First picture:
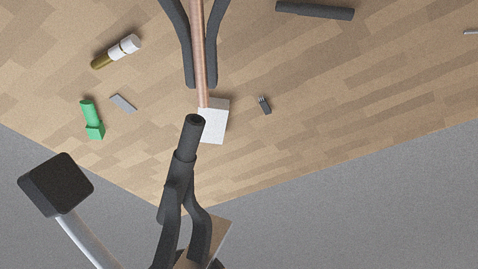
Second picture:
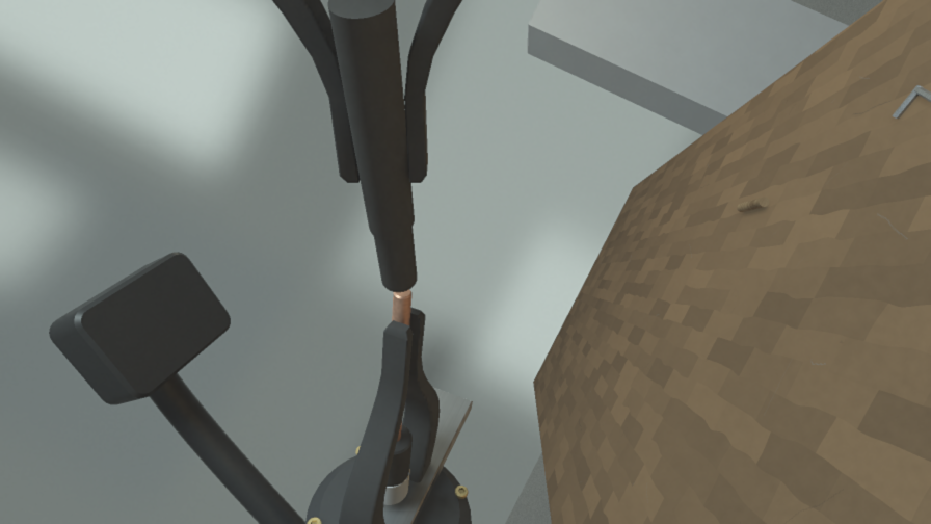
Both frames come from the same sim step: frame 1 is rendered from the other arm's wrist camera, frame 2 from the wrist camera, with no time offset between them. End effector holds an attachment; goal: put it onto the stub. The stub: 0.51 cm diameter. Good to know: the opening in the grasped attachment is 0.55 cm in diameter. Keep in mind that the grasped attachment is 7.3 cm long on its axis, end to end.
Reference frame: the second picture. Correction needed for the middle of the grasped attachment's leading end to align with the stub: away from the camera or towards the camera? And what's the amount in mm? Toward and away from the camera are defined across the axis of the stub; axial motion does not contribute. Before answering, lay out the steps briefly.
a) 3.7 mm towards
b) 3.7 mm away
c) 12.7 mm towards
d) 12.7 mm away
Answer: The second picture: leading end at [399, 278], stub at [402, 291]
The first picture: leading end at [195, 119], stub at [203, 105]
Let g be the gap along the axis, d the offset away from the second picture's camera, and s the offset to the right in the second picture
s ≈ -1.1 mm
In the second picture it looks 3.3 mm out along the axis: 0.79 g + 0.61 d = 3.3
In the first picture it looks -3.7 mm across the axis (right is positive): 0.85 d + 0.52 s = -3.7
Solving: g = 7.0 mm, d = -3.7 mm
Answer: b
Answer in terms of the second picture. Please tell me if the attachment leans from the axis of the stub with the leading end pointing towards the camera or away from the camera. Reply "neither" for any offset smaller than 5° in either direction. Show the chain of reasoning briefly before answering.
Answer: If it were straight, the attachment would be seen about 54° from end-on
It's seen about 37° from end-on
Its tail end leans 54 - 37 = 17° towards the camera, so its leading end points away from the camera
Answer: Away
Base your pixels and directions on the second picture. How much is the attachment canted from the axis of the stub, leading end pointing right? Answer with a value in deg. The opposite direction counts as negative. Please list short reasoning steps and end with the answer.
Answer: Leading end at [399, 278]
50 mm back along its center line: [377, 119]
If it were straight, that would be at [411, 85]
The difference has a component of 29.8 px left
At about 5.09 px/mm, that's 29.8 / 5.09 = 5.9 mm
Its tail end leans asin(5.9 / 50) = 7° that way, so its leading end points right
Answer: +7
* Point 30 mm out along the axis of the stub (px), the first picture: [207, 159]
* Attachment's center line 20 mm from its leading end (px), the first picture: [186, 152]
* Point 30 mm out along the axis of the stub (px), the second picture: [409, 192]
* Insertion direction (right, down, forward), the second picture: [-0.11, 0.82, 0.56]
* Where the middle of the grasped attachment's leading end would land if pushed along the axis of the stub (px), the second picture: [398, 300]
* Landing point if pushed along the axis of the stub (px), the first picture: [194, 105]
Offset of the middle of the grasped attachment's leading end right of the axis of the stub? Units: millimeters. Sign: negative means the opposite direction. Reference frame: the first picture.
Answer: -3.7
